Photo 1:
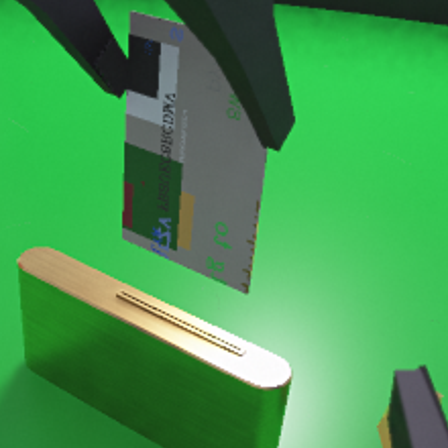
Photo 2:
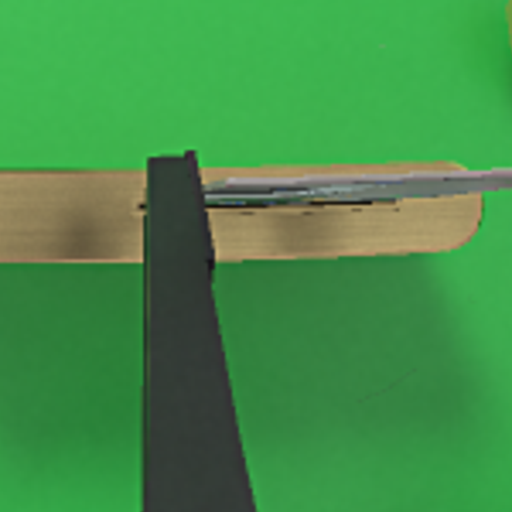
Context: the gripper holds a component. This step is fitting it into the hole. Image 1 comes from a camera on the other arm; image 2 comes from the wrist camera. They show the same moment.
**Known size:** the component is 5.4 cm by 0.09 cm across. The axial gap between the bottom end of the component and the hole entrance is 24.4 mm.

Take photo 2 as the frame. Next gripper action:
It's lined up and straight, so slide it straight in.
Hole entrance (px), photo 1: (178, 320)
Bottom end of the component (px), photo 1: (182, 265)
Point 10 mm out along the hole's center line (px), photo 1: (180, 298)
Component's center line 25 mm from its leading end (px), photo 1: (187, 204)
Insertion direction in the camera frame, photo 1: [-0.08, 0.83, 0.55]
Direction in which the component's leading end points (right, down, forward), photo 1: [-0.08, 0.83, 0.55]
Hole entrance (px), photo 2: (270, 204)
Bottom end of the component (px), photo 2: (296, 200)
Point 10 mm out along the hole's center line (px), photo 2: (280, 202)
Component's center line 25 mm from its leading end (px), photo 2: (330, 195)
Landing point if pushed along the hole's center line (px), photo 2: (270, 203)
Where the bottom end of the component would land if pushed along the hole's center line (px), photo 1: (178, 319)
